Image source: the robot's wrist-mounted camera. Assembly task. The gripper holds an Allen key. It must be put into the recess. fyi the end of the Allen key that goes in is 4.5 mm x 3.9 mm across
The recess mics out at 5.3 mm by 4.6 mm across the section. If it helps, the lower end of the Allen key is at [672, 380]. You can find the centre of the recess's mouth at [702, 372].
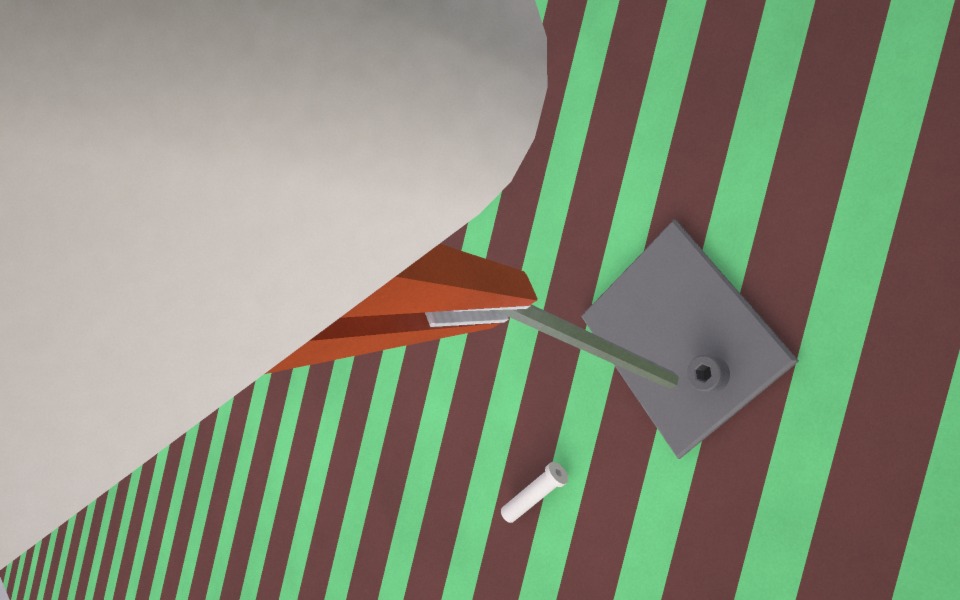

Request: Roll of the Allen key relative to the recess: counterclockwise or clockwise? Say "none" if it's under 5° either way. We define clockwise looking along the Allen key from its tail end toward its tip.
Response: Clockwise

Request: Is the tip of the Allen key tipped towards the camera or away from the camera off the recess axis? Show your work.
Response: Tip at [672, 380]
50 mm back along its center line: [533, 316]
If it were straight, that would be at [546, 366]
The difference has a component of 22.9 px away from the camera
At about 3.74 px/mm, that's 22.9 / 3.74 = 6.1 mm
Its tail end leans asin(6.1 / 50) = 7° that way, so its tip points towards the camera
Answer: Towards

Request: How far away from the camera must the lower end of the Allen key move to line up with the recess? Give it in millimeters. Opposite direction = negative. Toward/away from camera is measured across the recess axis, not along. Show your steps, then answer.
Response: Tip at [672, 380], recess at [702, 372]
Gap along the axis ≈ 33.1 mm
Pushed straight in, it lands at [731, 387]
Its miss has a component of 29.8 px towards the camera
Scale that way ≈ 3.29 px/mm
Offset = 29.8 / 3.29 = 9.1 mm
Answer: 9.1

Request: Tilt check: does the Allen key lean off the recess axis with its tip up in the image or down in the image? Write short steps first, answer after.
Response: Tip at [672, 380]
50 mm back along its center line: [533, 316]
If it were straight, that would be at [546, 366]
The difference has a component of 48.1 px up in the image
At about 4.87 px/mm, that's 48.1 / 4.87 = 9.9 mm
Its tail end leans asin(9.9 / 50) = 11° that way, so its tip points down in the image
Answer: Down

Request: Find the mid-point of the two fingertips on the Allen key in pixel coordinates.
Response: [511, 300]

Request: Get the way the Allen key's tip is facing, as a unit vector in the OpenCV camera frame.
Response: [0.74, 0.34, 0.58]
